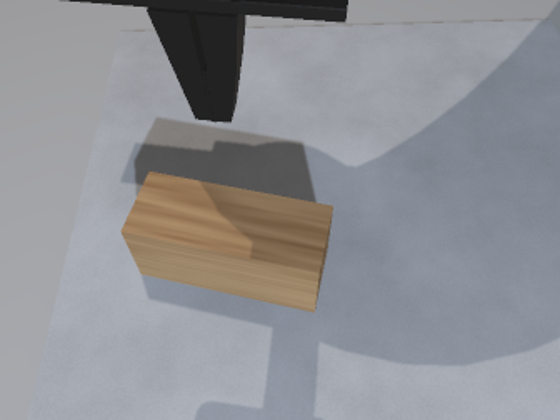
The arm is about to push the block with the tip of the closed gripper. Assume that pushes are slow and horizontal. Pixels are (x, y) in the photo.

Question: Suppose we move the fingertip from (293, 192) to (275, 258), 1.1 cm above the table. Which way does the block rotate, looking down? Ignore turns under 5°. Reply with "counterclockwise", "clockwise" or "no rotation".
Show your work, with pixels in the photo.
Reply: In the photo, it goes mostly down.
The center of mass is at (231, 242). Projected to the push's height, it's at (233, 250).
The push's line passes right of the center of mass.
Pushing down, right of the center of mass, turns it clockwise.
Answer: clockwise
